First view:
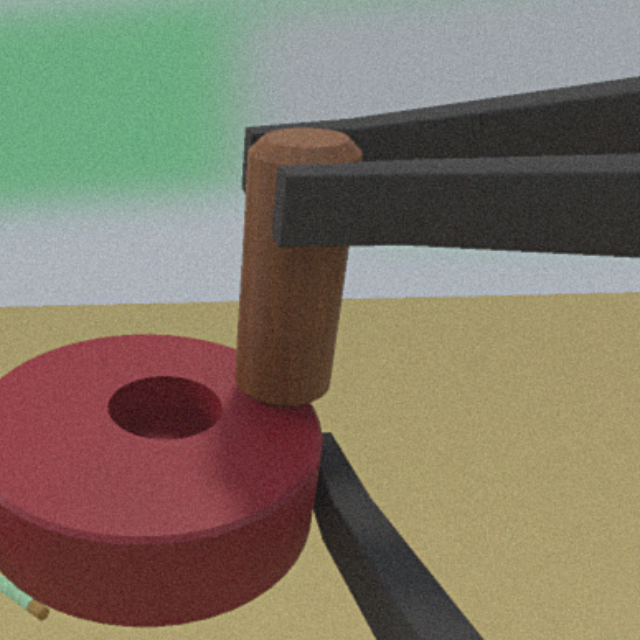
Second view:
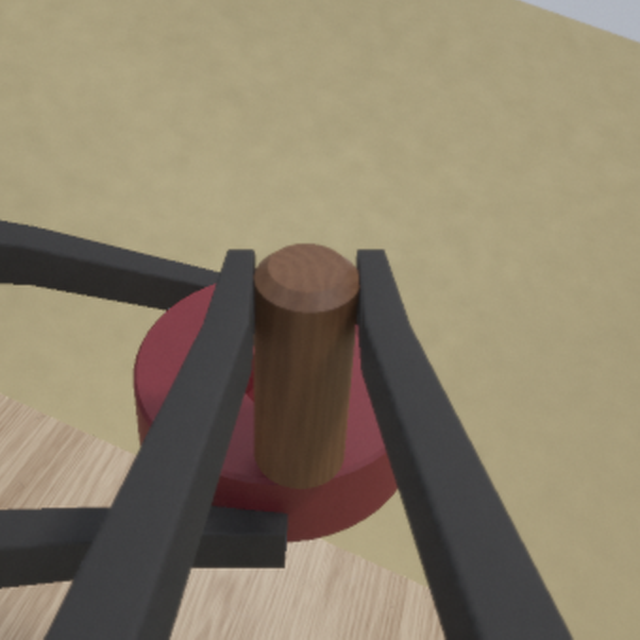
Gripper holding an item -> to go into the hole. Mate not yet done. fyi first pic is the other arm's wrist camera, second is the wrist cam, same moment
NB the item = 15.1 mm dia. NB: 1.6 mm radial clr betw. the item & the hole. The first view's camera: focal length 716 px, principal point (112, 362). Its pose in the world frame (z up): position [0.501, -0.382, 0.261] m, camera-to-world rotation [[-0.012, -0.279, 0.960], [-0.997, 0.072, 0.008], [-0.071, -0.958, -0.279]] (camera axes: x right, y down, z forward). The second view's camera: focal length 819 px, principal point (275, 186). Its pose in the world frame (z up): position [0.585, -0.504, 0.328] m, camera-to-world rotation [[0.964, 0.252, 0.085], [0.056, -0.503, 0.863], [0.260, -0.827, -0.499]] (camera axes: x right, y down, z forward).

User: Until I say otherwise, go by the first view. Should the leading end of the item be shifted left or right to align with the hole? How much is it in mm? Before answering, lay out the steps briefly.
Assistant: Leading end at (280, 389), hole at (164, 405)
Gap along the axis ≈ 0.6 mm
Pushed straight in, it lands at (280, 392)
Its miss has a component of 115.1 px right
Scale that way ≈ 6.24 px/mm
Offset = 115.1 / 6.24 = 18.4 mm
Answer: 18.4 mm left
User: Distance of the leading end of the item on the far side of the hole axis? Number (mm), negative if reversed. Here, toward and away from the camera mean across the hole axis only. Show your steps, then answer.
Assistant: The first view: leading end at (280, 389), hole at (164, 405)
The second view: leading end at (298, 458), hole at (289, 376)
Let g be the gap along the axis, d the offset away from the first view's camera, and s the offset to the right in the first view
s ≈ 18.5 mm
In the first view it looks 2.8 mm out along the axis: 0.83 g + 0.55 d - 0.05 s = 2.8
In the second view it looks 2.0 mm across the axis (right is positive): 0.98 d - 0.21 s = 2.0
Solving: g = 0.5 mm, d = 6.0 mm
Answer: 6.0
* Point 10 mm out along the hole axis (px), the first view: (164, 351)
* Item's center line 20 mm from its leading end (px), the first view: (292, 276)
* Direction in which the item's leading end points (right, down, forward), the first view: [0.04, 0.86, 0.50]
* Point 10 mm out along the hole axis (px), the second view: (290, 336)
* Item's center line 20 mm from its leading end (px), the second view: (302, 371)
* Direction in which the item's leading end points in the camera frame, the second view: [-0.02, 0.85, 0.53]
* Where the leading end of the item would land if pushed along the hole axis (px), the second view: (298, 460)
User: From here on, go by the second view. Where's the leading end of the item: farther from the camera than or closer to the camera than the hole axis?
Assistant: Closer
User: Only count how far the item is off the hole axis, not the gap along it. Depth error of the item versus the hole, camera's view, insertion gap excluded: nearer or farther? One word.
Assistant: nearer
